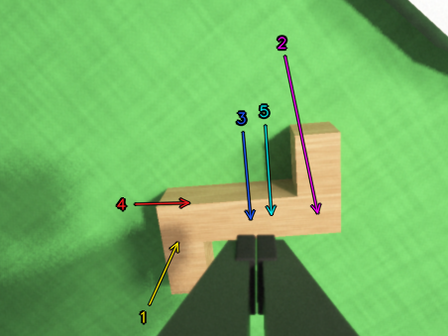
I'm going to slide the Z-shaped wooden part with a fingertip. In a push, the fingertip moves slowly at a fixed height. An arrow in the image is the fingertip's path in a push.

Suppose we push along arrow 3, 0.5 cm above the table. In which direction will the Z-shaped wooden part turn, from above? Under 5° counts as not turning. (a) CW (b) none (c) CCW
b

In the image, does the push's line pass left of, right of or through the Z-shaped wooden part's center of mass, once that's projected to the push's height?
Through it

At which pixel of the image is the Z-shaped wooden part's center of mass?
(249, 208)

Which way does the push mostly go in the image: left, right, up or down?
down

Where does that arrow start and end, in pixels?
From (243, 132) to (250, 218)
